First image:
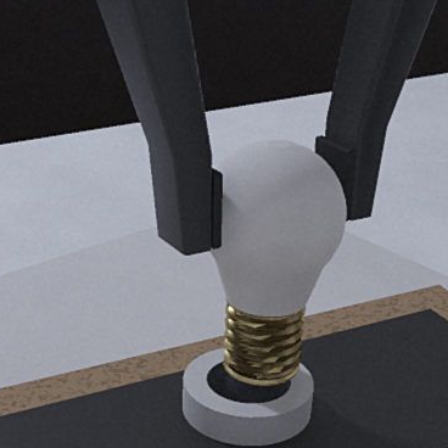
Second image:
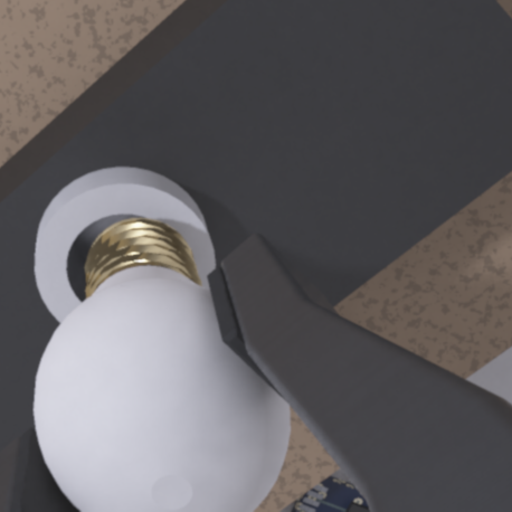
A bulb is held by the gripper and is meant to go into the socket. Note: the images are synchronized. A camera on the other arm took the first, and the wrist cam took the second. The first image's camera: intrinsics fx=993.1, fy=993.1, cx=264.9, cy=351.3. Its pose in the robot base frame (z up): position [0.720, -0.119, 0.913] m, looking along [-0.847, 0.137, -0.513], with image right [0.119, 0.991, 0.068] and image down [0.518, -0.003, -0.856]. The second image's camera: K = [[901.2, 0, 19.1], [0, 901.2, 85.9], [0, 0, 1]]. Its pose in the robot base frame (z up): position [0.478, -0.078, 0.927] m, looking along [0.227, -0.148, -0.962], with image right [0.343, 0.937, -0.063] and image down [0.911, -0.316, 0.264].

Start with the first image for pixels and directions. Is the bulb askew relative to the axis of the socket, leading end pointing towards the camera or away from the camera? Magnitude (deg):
0 degrees

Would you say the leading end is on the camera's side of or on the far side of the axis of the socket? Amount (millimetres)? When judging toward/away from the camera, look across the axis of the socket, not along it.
Far side, 1.4 mm

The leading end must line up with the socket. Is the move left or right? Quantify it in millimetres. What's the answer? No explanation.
Left, 2.4 mm

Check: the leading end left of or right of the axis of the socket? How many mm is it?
Right, 2.4 mm

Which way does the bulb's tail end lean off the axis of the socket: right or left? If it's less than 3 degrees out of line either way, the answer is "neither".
neither
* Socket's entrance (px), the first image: [248, 379]
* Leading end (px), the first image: [261, 366]
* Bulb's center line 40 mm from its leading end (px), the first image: [274, 192]
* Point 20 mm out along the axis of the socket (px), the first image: [254, 298]
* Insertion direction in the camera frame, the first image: [-0.07, 0.86, 0.51]
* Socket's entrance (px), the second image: [124, 267]
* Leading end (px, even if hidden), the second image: [139, 265]
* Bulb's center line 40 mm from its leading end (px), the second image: [163, 430]
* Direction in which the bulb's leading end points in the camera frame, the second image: [0.06, -0.26, 0.96]
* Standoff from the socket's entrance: 2.8 mm
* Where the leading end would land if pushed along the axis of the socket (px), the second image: [138, 257]
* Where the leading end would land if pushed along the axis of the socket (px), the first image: [260, 377]
